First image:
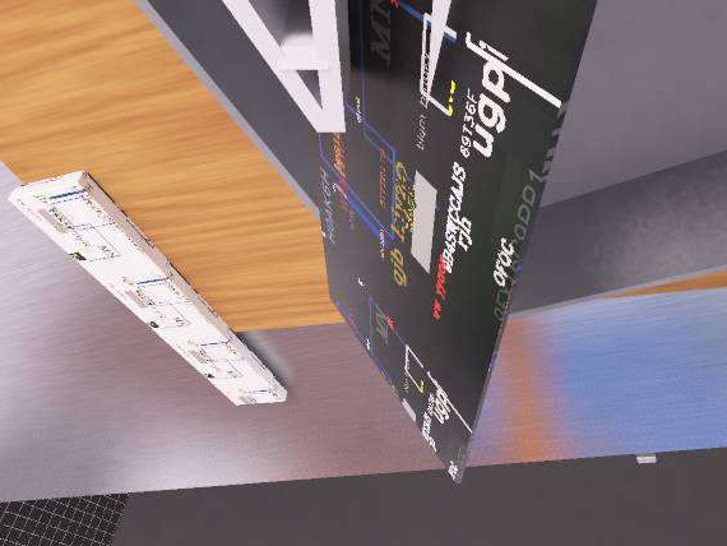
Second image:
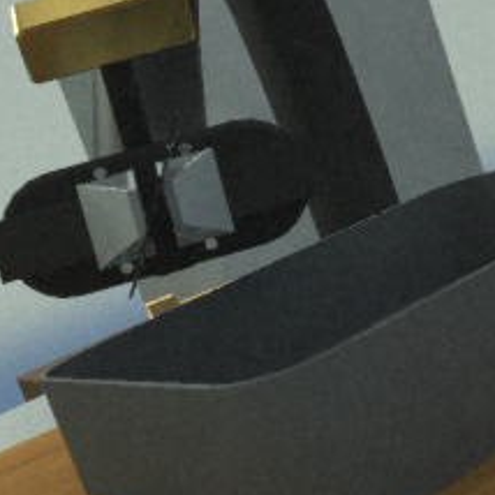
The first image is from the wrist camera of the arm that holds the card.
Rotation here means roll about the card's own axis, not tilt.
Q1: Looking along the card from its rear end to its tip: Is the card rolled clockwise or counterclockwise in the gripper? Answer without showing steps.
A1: Counterclockwise
